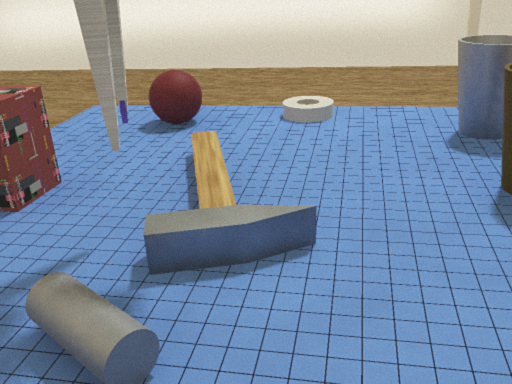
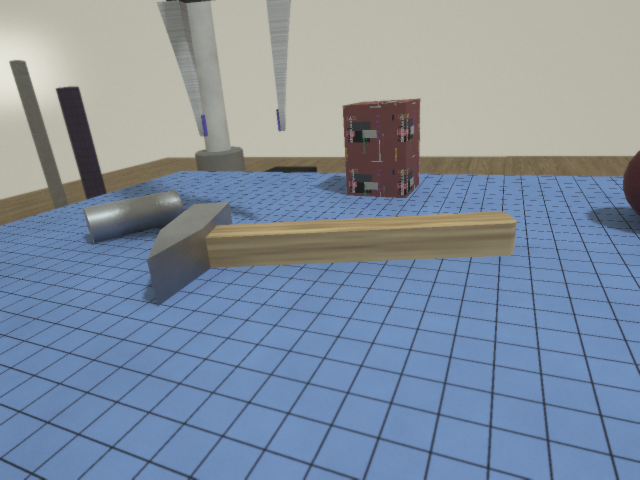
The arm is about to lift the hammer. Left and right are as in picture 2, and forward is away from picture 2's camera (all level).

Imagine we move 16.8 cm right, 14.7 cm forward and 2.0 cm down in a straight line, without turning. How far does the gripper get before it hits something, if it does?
About 12.8 cm
